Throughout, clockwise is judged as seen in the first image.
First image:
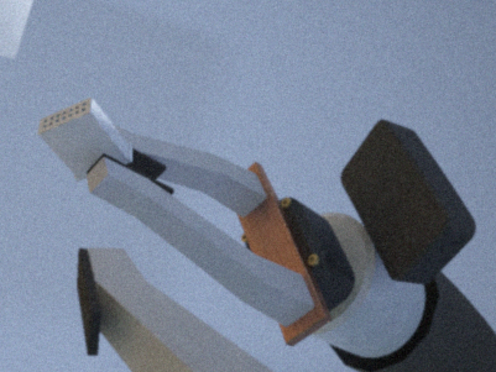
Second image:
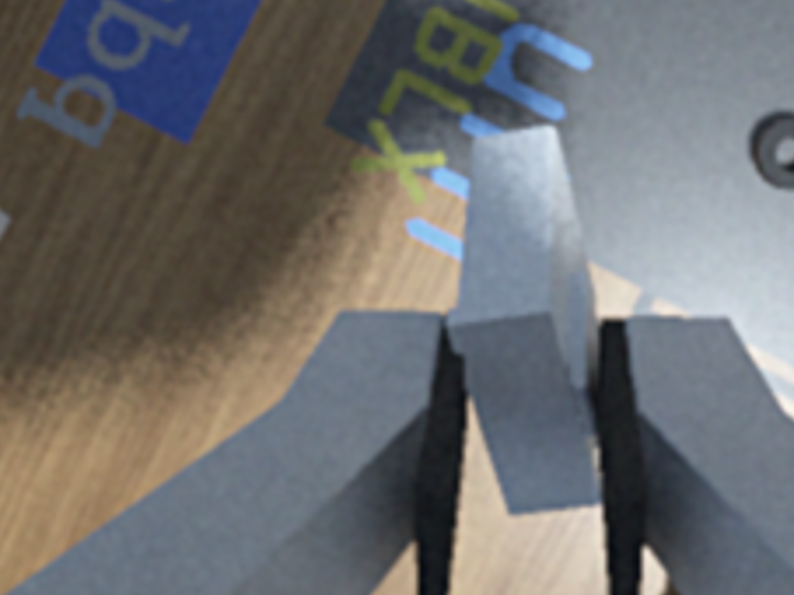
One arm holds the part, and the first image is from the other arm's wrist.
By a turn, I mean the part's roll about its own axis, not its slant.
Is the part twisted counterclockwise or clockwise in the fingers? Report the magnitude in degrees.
12.7° clockwise
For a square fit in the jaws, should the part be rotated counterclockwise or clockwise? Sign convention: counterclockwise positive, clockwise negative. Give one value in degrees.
12.7
